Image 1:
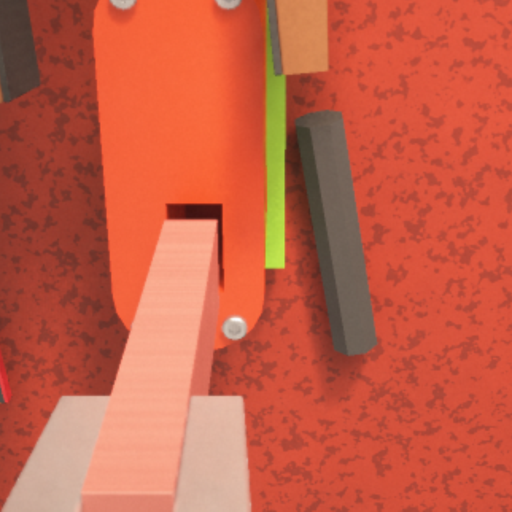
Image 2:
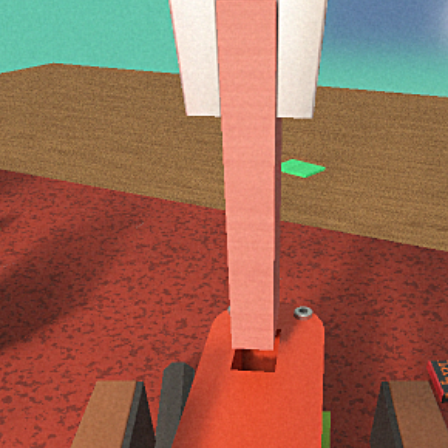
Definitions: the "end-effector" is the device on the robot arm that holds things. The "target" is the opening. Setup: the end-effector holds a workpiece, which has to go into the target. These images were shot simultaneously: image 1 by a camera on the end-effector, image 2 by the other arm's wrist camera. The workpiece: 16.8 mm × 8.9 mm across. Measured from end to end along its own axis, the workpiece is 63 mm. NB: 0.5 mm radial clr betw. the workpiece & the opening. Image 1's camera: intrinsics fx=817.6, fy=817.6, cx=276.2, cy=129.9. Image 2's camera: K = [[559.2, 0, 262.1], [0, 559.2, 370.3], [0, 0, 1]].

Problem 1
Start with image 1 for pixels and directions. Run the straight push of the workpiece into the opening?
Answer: Yes. It's lined up and straight, so slide it straight in.
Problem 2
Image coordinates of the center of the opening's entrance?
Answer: (195, 248)
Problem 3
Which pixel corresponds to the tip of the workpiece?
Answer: (192, 263)
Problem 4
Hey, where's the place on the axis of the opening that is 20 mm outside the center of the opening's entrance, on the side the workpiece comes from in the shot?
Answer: (183, 307)
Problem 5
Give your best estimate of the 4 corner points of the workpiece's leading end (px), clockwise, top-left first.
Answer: (164, 219), (217, 219), (219, 305), (168, 305)
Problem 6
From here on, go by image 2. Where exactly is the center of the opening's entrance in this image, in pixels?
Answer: (256, 348)
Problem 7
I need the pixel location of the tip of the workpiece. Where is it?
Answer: (256, 328)
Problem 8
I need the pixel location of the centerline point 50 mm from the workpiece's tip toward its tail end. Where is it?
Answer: (253, 86)
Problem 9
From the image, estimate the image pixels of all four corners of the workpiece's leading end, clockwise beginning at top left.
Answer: (242, 308), (279, 310), (273, 350), (232, 348)
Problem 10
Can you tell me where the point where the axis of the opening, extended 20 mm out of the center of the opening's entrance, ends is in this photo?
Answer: (256, 270)
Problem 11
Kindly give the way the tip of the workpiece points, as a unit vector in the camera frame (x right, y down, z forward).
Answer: [0.00, 0.80, 0.60]
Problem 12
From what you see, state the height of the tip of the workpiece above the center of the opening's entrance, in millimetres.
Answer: 6 mm
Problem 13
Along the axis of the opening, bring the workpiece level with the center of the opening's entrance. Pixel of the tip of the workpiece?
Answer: (256, 348)
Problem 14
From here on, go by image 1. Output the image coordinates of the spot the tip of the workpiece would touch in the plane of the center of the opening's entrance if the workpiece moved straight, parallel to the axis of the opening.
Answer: (195, 248)
